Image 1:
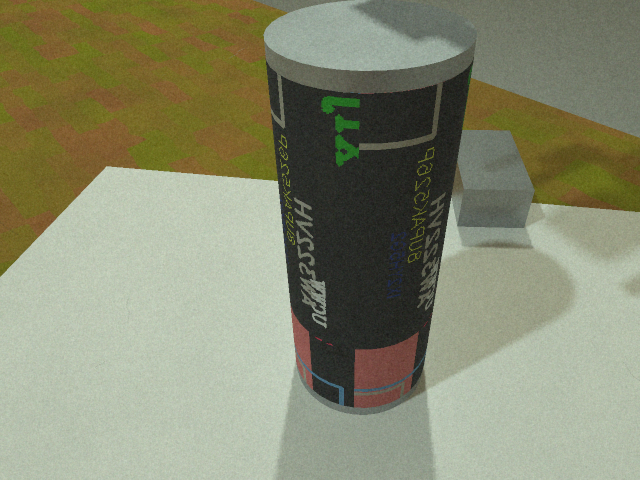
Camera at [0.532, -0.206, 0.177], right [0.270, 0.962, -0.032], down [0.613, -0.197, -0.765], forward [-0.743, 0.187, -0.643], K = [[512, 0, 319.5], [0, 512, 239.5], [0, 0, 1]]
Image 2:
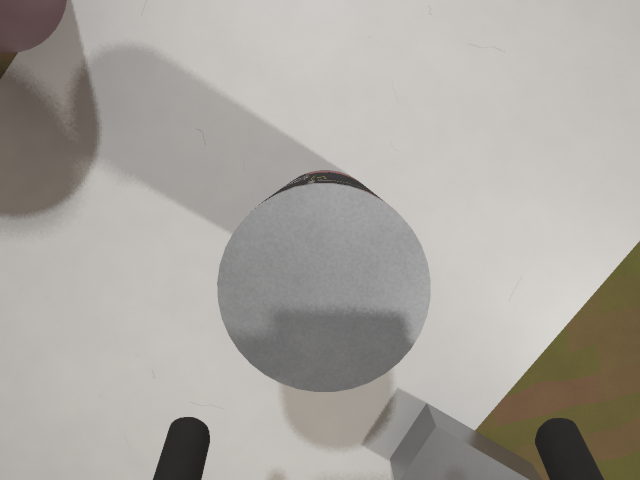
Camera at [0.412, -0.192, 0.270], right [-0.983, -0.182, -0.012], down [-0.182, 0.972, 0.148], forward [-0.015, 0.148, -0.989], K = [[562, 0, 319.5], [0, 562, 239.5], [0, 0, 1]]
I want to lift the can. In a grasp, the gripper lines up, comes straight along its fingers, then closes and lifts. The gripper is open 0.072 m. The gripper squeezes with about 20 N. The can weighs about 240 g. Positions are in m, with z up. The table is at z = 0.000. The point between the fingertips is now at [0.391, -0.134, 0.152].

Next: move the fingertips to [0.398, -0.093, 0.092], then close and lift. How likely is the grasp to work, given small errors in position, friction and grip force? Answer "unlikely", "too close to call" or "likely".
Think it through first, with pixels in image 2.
Open fingertips: [207, 453] and [419, 454]
Their height above the table: 0.092 m
Way in: clear.
Between the pads: nothing. They close 0.038 m to the side of it.
Answer: unlikely

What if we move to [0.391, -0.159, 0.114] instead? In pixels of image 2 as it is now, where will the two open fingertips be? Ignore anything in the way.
[251, 283] and [505, 283]

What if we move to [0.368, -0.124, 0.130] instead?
[305, 442] and [578, 443]

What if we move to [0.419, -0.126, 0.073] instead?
[176, 332] and [374, 332]

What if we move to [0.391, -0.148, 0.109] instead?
[247, 317] and [491, 318]

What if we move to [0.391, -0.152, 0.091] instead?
[257, 289] and [479, 289]

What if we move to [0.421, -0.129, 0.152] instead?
[73, 429] and [394, 430]
